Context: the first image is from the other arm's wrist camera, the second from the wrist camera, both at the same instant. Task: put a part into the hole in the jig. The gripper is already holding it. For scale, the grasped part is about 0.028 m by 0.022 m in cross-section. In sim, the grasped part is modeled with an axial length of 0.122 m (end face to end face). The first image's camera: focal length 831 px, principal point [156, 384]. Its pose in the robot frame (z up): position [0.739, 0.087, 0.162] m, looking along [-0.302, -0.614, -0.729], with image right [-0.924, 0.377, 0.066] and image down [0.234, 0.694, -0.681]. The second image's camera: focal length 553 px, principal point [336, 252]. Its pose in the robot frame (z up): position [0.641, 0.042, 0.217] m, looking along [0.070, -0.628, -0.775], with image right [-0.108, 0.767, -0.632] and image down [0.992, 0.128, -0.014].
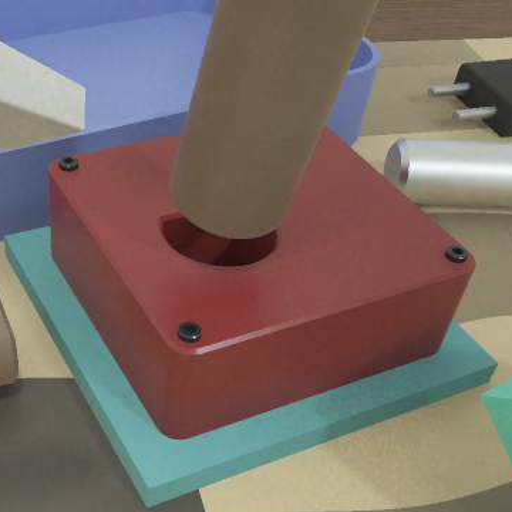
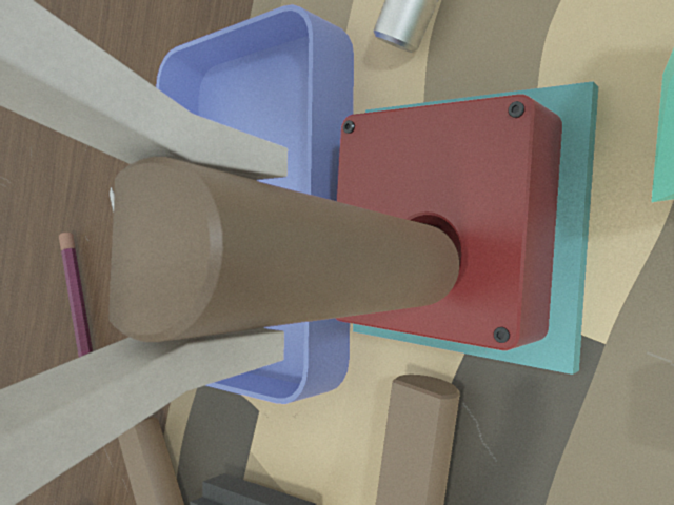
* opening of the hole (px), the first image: [220, 227]
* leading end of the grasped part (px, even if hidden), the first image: [227, 197]
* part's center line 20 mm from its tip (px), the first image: [250, 129]
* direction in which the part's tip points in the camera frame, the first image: [-0.18, 0.55, 0.82]
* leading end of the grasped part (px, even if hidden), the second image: [419, 265]
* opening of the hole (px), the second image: [424, 253]
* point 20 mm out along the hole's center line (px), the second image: [394, 252]
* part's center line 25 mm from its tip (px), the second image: [392, 263]
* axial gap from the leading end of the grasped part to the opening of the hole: 14.0 mm
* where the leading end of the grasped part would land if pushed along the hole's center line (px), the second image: [439, 265]
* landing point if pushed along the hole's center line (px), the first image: [219, 246]

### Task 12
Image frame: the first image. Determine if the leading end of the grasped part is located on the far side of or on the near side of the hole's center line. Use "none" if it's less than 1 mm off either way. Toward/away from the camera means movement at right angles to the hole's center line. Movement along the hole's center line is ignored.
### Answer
near side

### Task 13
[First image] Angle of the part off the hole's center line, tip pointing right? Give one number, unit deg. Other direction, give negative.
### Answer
-8

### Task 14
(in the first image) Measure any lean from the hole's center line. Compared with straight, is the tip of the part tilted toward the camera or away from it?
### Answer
The tip is tilted 8° away from the camera.

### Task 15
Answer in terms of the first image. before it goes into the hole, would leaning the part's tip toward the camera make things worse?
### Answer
no

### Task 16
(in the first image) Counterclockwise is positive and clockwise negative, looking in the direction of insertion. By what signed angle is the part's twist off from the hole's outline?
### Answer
+3°

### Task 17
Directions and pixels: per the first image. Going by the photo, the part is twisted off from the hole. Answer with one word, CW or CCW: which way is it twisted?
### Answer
CCW
